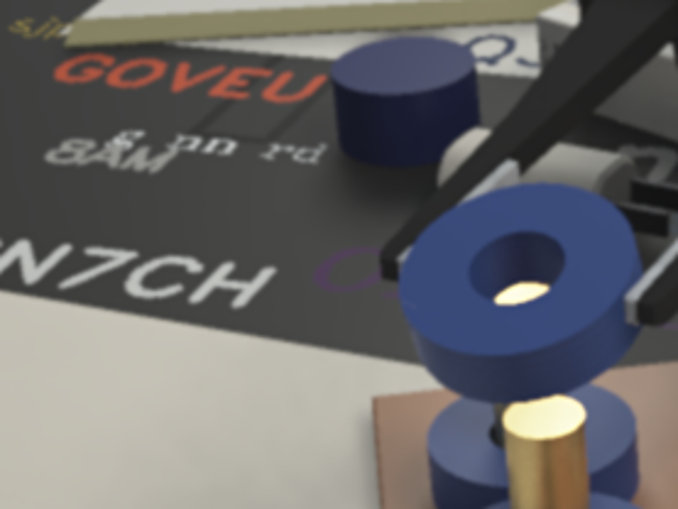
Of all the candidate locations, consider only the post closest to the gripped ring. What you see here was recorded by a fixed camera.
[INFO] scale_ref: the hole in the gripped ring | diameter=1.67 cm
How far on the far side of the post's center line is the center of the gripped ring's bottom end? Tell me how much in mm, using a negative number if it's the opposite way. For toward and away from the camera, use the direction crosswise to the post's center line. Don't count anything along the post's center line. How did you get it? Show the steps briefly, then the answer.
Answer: Leading end at (531, 316), post at (543, 416)
Gap along the axis ≈ 20.9 mm
Pushed straight on, it lands at (539, 421)
Its miss has a component of 4.5 px to the near side
Scale that way ≈ 2.93 px/mm
Offset = 4.5 / 2.93 = 1.5 mm
Final answer: -1.5
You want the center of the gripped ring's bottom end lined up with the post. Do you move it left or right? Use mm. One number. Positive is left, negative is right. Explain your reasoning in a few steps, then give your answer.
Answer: Leading end at (531, 316), post at (543, 416)
Gap along the axis ≈ 20.9 mm
Pushed straight on, it lands at (539, 421)
Its miss has a component of 4.1 px left
Scale that way ≈ 5.75 px/mm
Offset = 4.1 / 5.75 = 0.7 mm
Final answer: -0.7
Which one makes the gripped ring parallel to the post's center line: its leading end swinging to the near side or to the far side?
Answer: Near side
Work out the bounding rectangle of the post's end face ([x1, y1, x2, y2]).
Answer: [503, 396, 583, 437]
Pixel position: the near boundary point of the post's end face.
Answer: (545, 437)
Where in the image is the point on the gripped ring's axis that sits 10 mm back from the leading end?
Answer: (519, 276)
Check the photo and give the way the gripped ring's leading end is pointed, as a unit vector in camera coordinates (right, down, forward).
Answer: [0.13, 0.73, 0.67]
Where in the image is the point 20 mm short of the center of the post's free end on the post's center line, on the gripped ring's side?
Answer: (536, 316)
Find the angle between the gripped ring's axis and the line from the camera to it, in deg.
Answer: 46
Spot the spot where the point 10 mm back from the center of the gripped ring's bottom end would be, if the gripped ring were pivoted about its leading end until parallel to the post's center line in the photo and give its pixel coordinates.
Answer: (527, 265)
